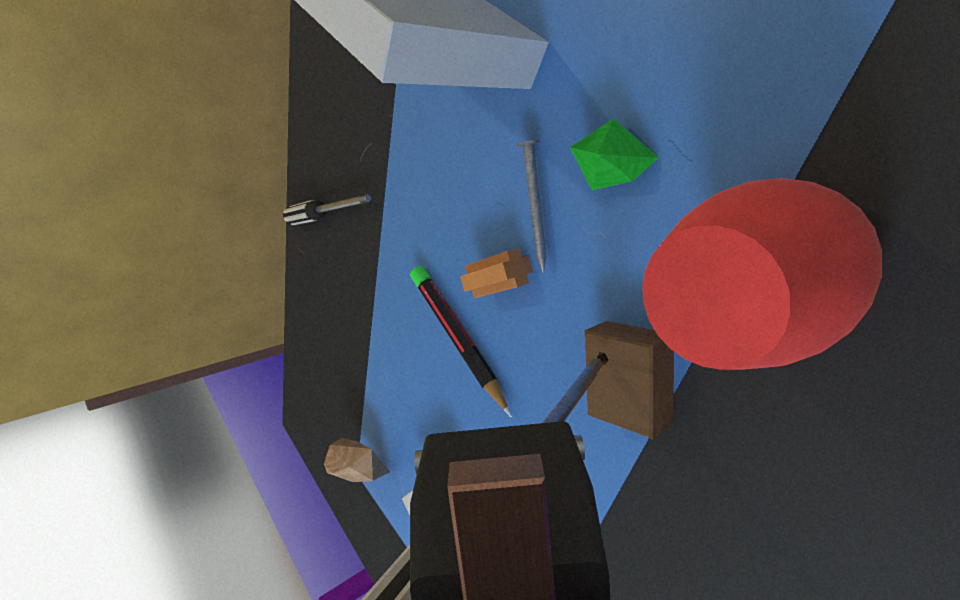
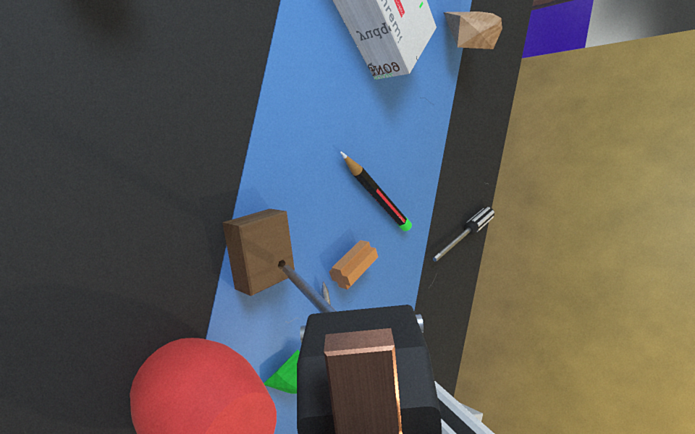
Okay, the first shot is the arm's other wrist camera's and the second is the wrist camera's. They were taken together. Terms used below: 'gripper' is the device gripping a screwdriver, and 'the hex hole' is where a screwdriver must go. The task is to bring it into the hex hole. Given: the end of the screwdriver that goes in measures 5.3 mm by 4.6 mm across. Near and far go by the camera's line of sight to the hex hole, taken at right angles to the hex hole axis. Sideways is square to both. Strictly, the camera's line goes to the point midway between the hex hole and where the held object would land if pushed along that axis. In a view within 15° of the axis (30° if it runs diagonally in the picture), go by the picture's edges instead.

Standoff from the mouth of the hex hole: 6.7 mm
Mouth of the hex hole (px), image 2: (281, 264)
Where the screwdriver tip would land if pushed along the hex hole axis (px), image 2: (278, 266)
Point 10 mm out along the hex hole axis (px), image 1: (587, 365)
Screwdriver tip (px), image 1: (597, 363)
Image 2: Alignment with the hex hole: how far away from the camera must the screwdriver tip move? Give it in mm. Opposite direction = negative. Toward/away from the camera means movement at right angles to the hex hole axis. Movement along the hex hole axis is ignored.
1.7
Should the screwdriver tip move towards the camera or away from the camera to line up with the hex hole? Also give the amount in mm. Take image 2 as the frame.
Away, 1.7 mm
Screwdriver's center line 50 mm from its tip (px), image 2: (322, 305)
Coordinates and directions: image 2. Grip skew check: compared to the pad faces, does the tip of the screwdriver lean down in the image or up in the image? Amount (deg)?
Up, 1 deg
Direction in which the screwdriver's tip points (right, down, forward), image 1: [0.46, -0.25, 0.85]
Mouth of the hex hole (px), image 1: (602, 358)
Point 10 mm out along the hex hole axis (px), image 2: (293, 268)
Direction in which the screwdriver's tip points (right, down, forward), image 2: [-0.46, -0.20, 0.86]
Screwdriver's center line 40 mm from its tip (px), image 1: (565, 406)
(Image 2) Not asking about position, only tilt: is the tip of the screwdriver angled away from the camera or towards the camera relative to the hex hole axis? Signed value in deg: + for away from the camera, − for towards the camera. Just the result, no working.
17
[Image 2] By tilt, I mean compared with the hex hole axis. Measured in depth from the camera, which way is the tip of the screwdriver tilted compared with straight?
Away from the camera
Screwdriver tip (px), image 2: (286, 268)
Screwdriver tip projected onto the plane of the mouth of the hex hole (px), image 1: (606, 358)
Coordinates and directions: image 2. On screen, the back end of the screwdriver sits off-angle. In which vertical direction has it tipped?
Down
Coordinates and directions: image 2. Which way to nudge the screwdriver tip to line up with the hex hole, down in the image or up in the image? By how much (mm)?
Up, 1.5 mm
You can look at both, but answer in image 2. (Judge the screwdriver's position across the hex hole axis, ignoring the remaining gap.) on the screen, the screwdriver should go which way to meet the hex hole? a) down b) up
b
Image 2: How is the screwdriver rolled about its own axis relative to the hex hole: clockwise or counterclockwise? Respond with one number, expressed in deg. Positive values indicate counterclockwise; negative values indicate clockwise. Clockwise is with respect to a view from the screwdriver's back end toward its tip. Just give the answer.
1
